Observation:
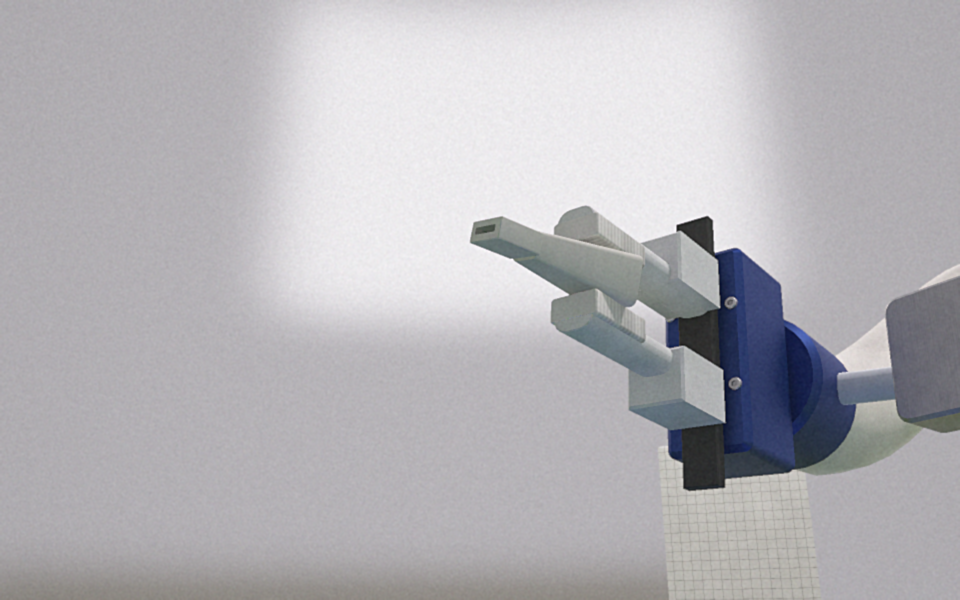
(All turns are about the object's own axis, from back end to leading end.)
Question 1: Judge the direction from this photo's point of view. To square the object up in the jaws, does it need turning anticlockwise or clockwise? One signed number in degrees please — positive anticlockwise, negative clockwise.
14
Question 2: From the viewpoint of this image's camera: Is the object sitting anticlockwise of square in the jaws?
no
